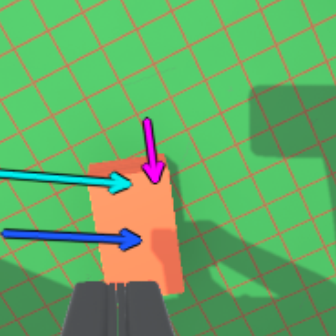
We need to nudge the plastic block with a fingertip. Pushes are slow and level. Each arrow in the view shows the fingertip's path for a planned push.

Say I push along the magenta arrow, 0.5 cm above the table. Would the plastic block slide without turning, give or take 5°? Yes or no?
No
